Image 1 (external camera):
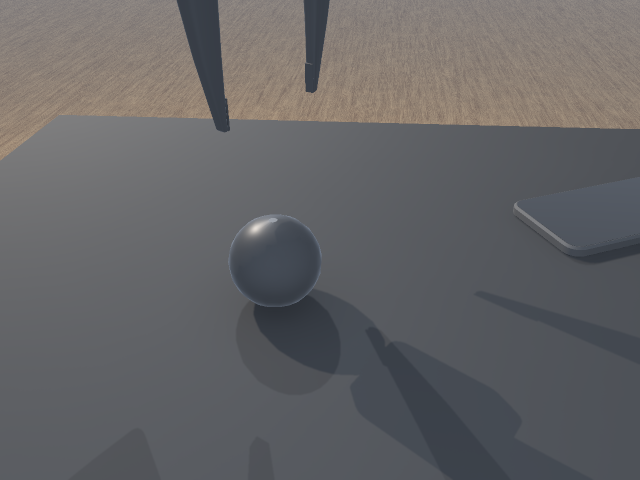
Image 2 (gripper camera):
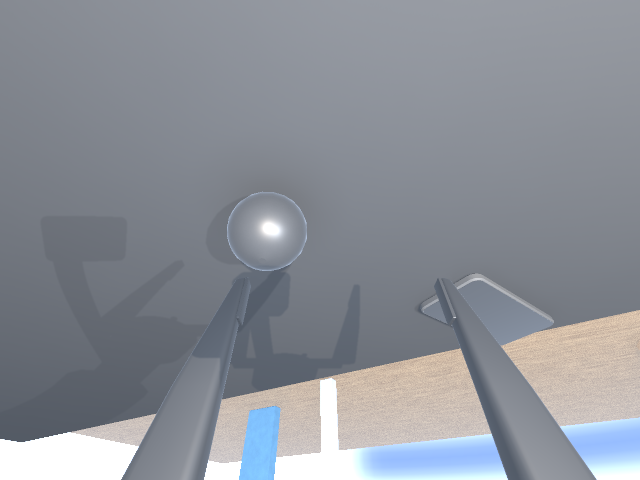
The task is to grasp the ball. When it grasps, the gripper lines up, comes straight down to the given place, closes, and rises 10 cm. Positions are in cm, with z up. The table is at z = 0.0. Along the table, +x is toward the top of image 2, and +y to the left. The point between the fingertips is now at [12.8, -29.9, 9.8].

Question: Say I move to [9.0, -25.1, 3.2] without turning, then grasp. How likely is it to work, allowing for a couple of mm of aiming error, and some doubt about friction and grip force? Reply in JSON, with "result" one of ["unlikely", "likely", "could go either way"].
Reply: {"result": "likely"}

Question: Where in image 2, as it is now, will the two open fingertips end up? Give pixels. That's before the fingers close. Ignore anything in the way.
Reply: [206, 238] and [321, 238]

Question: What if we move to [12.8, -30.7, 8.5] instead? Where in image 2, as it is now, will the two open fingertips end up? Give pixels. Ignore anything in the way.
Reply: [273, 258] and [445, 259]

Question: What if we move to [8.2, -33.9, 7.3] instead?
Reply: [337, 295] and [468, 295]

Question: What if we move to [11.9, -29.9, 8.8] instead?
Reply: [256, 275] and [424, 275]

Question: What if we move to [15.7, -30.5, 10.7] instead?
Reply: [246, 249] and [488, 249]
